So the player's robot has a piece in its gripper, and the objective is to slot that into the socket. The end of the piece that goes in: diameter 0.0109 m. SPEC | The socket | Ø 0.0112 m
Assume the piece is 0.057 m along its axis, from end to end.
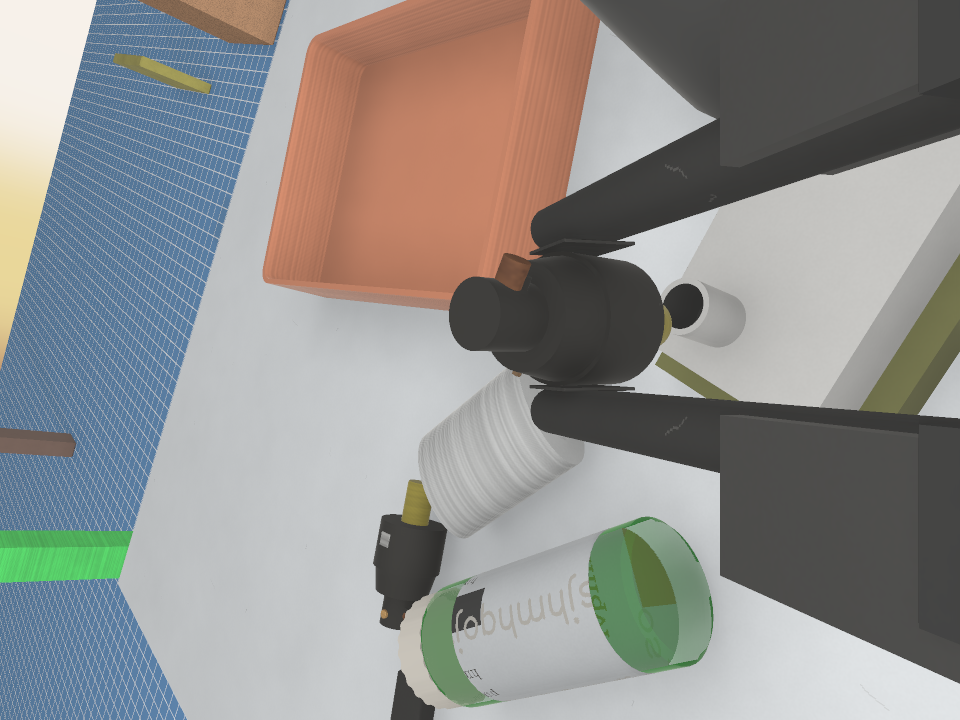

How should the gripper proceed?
Swing the piece's back end 8° toward the top of the picture and 4° away from the viewer, pivoting on its tip. Shift the piece 6.5 mm toward the top of the picture and 2.6 mm away from the viewer. Then guide it straight in.
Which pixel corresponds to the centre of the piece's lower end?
[652, 324]
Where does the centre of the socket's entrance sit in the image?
[682, 306]
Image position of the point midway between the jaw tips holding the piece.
[561, 320]
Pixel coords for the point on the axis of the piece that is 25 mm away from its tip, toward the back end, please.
[584, 320]
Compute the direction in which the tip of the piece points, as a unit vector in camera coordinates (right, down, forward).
[0.72, 0.00, 0.69]
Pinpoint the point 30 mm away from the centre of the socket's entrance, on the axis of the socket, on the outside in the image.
[608, 277]
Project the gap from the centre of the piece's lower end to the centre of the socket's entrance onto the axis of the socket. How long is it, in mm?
12.5 mm
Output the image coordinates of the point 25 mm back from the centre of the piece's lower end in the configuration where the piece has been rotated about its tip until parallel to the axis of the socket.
[584, 302]
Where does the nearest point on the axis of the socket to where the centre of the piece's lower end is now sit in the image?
[653, 295]
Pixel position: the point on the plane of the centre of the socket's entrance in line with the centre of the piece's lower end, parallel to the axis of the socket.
[681, 334]
